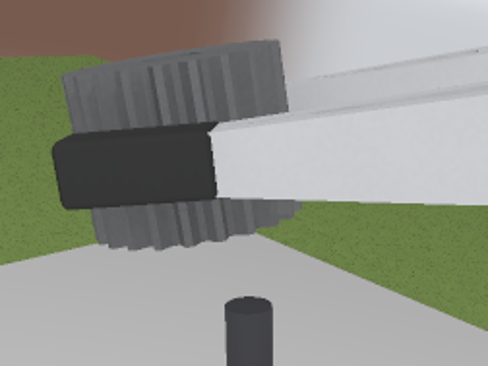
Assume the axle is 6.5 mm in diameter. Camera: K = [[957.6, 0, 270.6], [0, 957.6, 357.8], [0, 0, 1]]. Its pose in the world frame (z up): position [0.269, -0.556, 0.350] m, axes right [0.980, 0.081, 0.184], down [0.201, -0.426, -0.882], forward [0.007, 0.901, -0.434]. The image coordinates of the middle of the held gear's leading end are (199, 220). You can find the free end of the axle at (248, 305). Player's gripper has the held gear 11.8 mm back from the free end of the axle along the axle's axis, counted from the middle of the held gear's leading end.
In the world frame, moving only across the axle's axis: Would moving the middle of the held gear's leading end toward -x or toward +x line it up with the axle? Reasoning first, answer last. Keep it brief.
Move to the right ≈ 6.3 mm, along [0.97, 0.13, 0.19]
Move further from the camera ≈ -1.1 mm, along [-0.13, 0.99, -0.03]
x: 6.3 × 0.97 + -1.1 × -0.13 = 6.3 mm
Answer: +x
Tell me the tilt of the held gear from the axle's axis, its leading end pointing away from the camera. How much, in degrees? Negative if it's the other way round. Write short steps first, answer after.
If it were straight, the held gear would be seen about 73° from end-on
It's seen about 78° from end-on
Its tail end leans 78 - 73 = 5° further from the camera, so its leading end points nearer to the camera
Answer: -5
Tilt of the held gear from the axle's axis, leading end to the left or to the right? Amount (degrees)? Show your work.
Leading end at (199, 220)
20 mm back along its center line: (171, 64)
If it were straight, that would be at (192, 63)
The difference has a component of 21.7 px to the left
At about 8.11 px/mm, that's 21.7 / 8.11 = 2.7 mm
Its tail end leans asin(2.7 / 20) = 8° that way, so its leading end points to the right
Answer: Right, 8°
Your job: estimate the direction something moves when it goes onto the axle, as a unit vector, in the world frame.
[0.19, 0.00, -0.98]
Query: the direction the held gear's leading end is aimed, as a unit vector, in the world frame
[0.33, -0.06, -0.94]
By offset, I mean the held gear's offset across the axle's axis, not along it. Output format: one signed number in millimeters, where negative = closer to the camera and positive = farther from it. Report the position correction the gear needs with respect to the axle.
-1.1
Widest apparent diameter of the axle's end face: 48 px
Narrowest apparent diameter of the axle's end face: 18 px
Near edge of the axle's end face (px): (249, 314)
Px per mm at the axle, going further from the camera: 2.7
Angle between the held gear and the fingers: 93°
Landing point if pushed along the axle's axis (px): (202, 303)
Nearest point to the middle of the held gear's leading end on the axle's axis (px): (247, 221)
